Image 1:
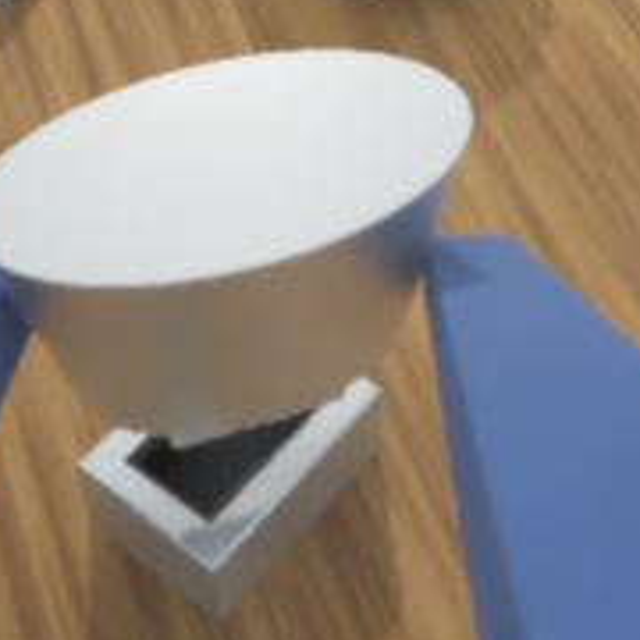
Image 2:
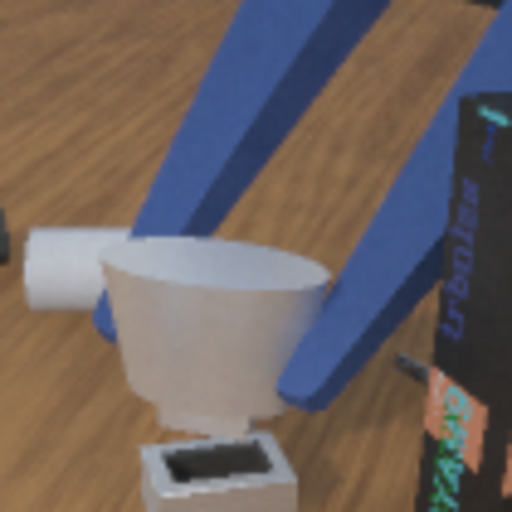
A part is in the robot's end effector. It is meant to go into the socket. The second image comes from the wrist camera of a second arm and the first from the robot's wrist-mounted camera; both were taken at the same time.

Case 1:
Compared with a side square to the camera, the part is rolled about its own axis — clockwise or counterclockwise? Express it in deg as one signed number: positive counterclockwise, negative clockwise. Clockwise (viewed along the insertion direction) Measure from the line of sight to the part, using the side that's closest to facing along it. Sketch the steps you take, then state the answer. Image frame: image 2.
Across its leading end, its midline runs from x=169, y=416 to x=252, y=430
Square to the camera, that would run from x=166, y=422 to x=254, y=423
So it's rolled about 18° clockwise
Final answer: -18

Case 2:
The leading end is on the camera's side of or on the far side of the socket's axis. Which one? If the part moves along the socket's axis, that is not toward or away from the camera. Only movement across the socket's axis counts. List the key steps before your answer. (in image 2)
Image 2: leading end at x=210, y=423, socket at x=217, y=461
Image 1: leading end at x=247, y=388, socket at x=230, y=425
Let g be the gap along the axis, d the offset away from image 2's camera, and s the offset to the right in image 2
s ≈ -1.2 mm
In image 2 it looks 6.8 mm out along the axis: 0.85 g + 0.53 d = 6.8
In image 1 it looks 3.2 mm out along the axis: 0.53 g - 0.73 d - 0.43 s = 3.2
Solving: g = 7.1 mm, d = 1.5 mm
Final answer: Far side

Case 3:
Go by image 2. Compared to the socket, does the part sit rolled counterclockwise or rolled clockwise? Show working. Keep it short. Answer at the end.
Across its leading end, its midline runs from x=169, y=416 to x=252, y=430
Matched to the socket, that would run from x=167, y=428 to x=252, y=418
So it's rolled about 32° clockwise
Final answer: Clockwise

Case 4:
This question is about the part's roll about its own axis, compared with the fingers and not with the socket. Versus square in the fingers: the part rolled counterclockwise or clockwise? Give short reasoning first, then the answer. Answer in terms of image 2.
Across its leading end, its midline runs from x=169, y=416 to x=252, y=430
Square in the fingers, that would run from x=175, y=410 to x=245, y=436
So it's rolled about 18° counterclockwise
Final answer: Counterclockwise

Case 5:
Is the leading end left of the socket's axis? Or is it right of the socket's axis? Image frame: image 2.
Left

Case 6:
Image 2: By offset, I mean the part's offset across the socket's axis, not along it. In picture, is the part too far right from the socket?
No
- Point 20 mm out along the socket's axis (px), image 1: x=217, y=299
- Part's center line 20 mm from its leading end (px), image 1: x=234, y=252
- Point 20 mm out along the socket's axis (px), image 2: x=217, y=362
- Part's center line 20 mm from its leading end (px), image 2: x=211, y=321
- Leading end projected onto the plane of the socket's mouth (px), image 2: x=210, y=457
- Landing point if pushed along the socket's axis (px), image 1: x=250, y=429

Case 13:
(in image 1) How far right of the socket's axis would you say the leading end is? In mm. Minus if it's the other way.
1.8

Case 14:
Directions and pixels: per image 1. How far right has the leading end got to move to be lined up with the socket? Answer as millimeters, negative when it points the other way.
-1.8
